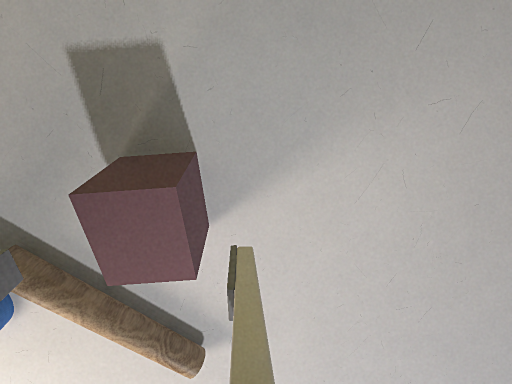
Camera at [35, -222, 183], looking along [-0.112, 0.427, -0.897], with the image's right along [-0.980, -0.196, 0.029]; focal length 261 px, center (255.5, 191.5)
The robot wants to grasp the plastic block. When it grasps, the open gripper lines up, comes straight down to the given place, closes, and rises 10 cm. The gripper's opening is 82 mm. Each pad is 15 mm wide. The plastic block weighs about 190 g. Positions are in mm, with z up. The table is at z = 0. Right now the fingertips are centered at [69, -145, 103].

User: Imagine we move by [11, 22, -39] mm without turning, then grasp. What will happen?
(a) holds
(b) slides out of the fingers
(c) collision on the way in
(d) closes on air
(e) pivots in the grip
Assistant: d

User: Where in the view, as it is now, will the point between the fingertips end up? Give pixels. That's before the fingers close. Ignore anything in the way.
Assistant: [134, 241]

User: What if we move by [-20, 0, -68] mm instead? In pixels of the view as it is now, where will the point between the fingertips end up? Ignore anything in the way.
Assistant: [204, 192]
